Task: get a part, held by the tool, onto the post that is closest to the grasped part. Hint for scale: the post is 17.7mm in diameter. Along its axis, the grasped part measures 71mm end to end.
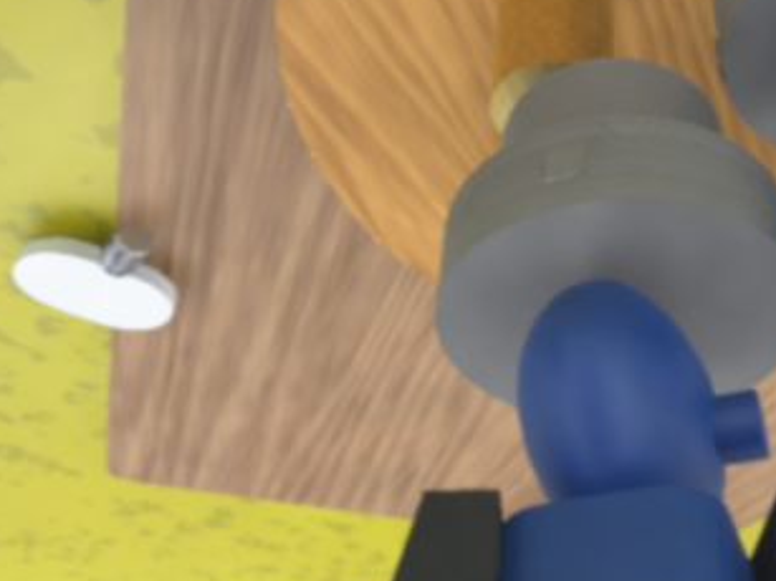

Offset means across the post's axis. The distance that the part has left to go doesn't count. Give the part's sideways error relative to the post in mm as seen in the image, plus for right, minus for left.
+8 mm
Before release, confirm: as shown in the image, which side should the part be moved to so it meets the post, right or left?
Left
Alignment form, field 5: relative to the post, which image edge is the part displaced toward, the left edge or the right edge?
Right edge
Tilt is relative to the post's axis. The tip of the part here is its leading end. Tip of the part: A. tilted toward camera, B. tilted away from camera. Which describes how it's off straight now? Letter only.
B
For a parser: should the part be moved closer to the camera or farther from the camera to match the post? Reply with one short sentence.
It should be moved farther from the camera.
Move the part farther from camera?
Yes
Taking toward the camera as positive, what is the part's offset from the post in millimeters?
1 mm
